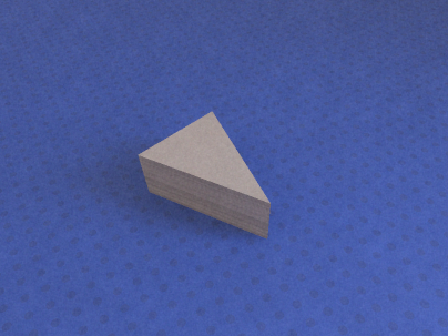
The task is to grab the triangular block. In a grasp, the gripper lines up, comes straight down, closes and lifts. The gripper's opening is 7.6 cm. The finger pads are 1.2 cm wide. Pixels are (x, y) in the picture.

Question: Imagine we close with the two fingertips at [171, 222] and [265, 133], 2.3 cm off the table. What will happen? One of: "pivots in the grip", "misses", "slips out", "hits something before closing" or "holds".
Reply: holds
